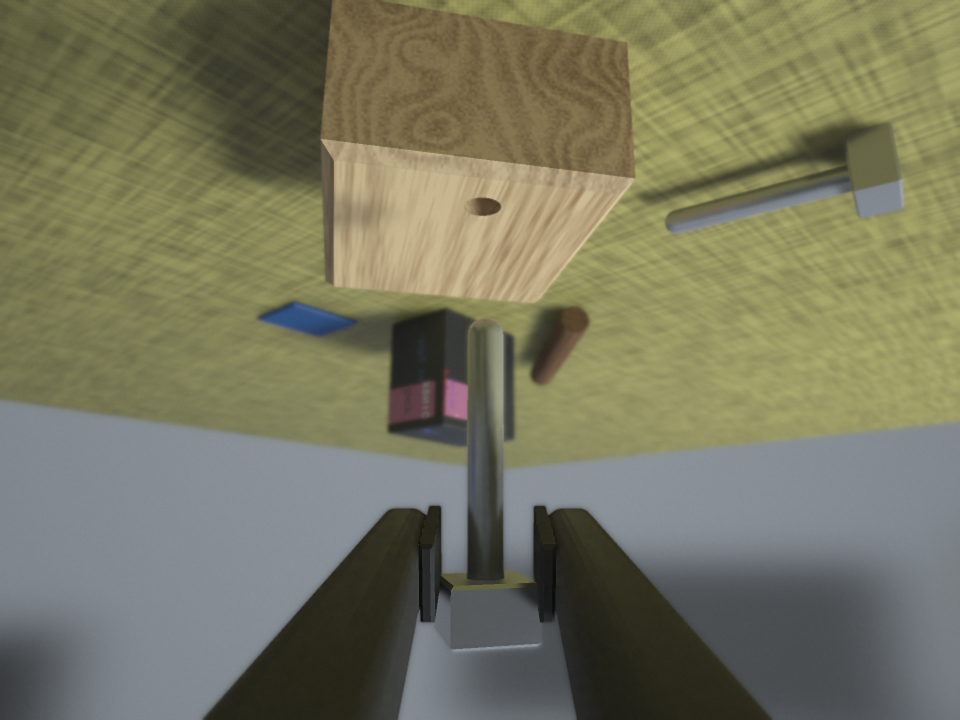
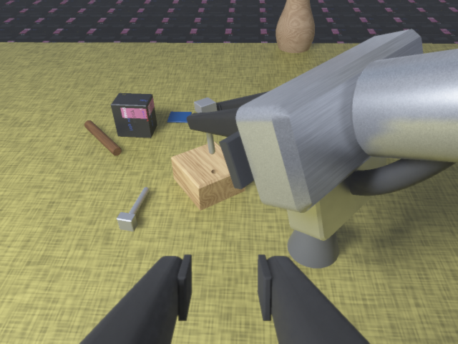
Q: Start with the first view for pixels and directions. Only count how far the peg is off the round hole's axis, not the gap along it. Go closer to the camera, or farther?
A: Closer.
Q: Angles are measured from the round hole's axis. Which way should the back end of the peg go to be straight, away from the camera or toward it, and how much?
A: Toward the camera, 7 degrees.
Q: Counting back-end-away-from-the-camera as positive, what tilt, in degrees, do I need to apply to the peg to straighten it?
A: -7 degrees
